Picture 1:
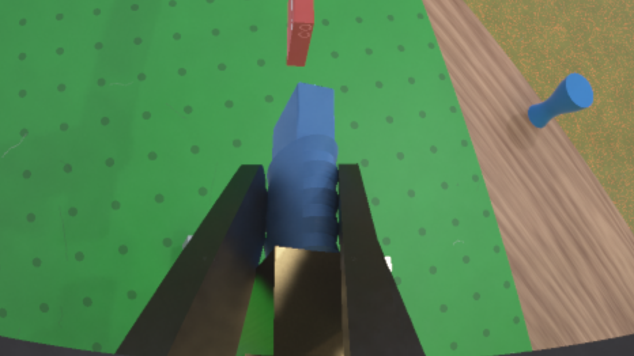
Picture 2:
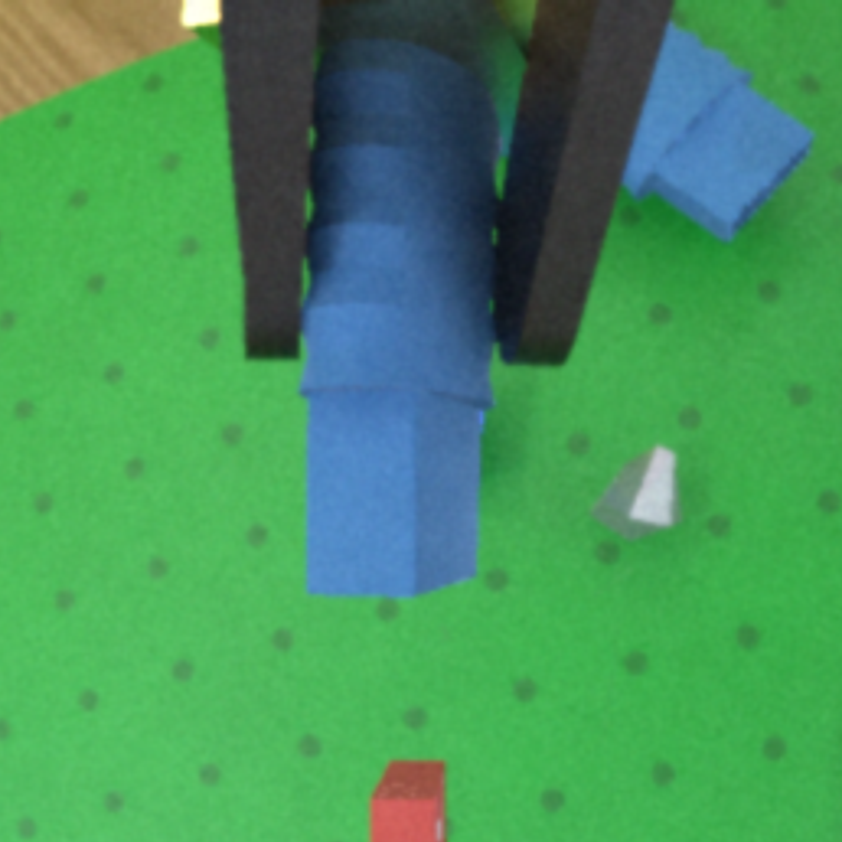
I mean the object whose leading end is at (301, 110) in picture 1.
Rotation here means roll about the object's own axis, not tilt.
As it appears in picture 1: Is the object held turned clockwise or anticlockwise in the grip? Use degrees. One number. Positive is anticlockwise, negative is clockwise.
-21
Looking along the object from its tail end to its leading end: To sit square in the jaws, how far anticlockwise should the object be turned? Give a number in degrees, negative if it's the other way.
21
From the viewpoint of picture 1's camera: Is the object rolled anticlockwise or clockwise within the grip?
clockwise
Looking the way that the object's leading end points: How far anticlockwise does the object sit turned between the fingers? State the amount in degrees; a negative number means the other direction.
-21
